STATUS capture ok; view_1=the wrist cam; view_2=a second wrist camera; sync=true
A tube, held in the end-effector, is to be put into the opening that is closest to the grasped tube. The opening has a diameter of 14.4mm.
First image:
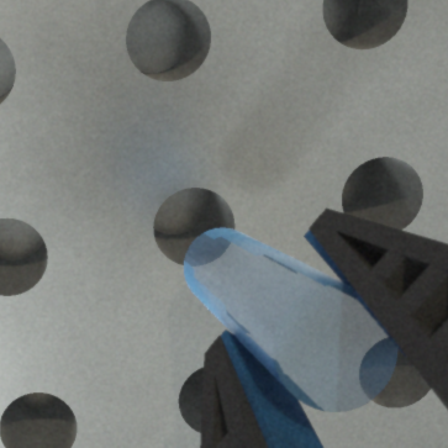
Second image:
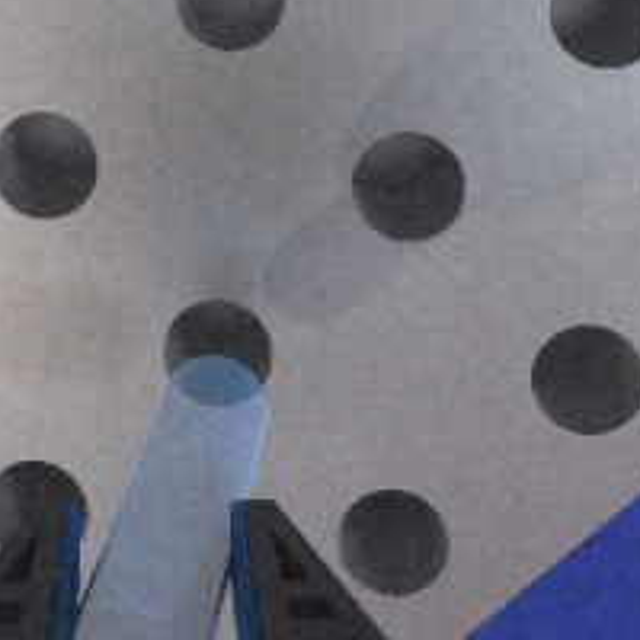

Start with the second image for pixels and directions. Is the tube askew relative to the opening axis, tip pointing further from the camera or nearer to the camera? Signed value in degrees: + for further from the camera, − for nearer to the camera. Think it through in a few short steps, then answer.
If it were straight, the tube would be seen about 29° from end-on
It's seen about 35° from end-on
Its rear end leans 35 - 29 = 6° further from the camera, so its tip points nearer to the camera
Answer: -6
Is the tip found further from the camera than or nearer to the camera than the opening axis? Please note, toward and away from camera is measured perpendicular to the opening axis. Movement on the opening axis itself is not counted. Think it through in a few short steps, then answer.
The second image: tip at (218, 399), opening at (217, 353)
The first image: tip at (221, 266), opening at (194, 227)
Let g be the gap along the axis, d the offset away from the second image's camera, and s the offset to the right in the second image
s ≈ 0.6 mm
In the second image it looks 4.9 mm out along the axis: 0.45 g + 0.89 d = 4.9
In the first image it looks 7.1 mm out along the axis: 0.37 g - 0.9 d + 0.24 s = 7.1
Solving: g = 14.4 mm, d = -1.8 mm
Answer: Nearer
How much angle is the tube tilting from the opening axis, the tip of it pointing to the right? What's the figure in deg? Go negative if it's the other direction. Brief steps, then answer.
Tip at (218, 399)
30 mm back along its center line: (156, 594)
If it were straight, that would be at (204, 575)
The difference has a component of 46.2 px to the left
At about 11.02 px/mm, that's 46.2 / 11.02 = 4.2 mm
Its rear end leans asin(4.2 / 30) = 8° that way, so its tip points to the right
Answer: 8
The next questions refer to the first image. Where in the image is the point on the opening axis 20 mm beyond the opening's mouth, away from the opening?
(224, 269)
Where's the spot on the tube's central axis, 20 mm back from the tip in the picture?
(266, 298)
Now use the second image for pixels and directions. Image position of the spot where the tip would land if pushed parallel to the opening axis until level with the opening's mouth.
(223, 340)
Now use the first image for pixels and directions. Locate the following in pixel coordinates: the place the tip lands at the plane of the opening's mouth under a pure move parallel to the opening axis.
(199, 236)
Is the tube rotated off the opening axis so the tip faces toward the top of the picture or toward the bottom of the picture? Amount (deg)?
Down, 10 deg
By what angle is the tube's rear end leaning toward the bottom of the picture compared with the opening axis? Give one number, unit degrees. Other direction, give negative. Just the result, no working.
-10
